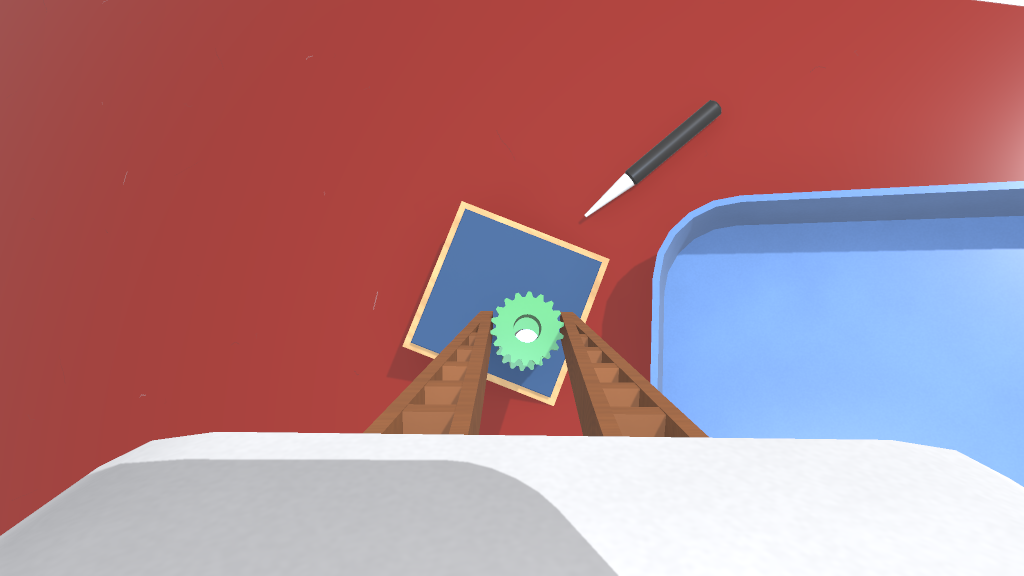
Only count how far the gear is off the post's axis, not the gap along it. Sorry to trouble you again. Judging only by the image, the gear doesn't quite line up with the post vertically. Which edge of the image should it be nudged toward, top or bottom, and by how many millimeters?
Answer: Bottom, 4 mm
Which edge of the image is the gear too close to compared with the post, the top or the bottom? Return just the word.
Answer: top
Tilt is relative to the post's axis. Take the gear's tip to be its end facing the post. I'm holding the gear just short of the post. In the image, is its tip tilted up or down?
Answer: Down
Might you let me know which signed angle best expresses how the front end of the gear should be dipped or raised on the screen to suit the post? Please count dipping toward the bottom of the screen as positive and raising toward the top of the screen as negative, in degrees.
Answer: -2.1°
